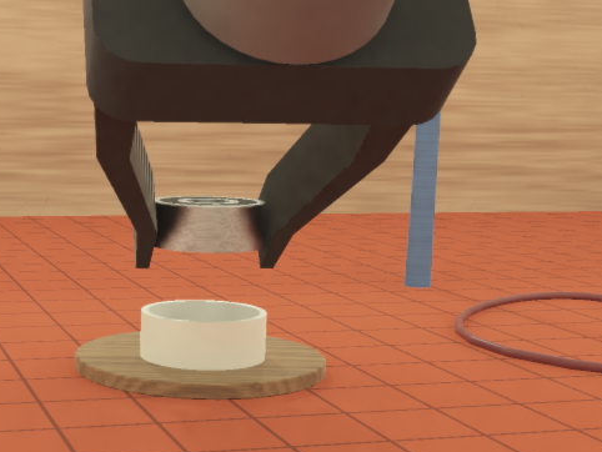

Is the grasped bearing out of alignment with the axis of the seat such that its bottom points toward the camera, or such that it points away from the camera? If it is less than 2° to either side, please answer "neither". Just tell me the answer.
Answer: neither
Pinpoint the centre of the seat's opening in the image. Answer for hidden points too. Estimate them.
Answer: (203,310)
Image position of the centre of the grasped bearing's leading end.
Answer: (206,245)
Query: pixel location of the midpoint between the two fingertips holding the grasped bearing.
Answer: (202,239)
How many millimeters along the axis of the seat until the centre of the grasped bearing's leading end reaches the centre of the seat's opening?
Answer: 23.8 mm
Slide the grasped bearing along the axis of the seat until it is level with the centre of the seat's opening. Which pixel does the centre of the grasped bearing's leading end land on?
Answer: (204,313)
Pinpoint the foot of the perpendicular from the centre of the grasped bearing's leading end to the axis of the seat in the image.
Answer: (205,243)
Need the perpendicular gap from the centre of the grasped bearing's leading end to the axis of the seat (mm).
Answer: 4.4 mm
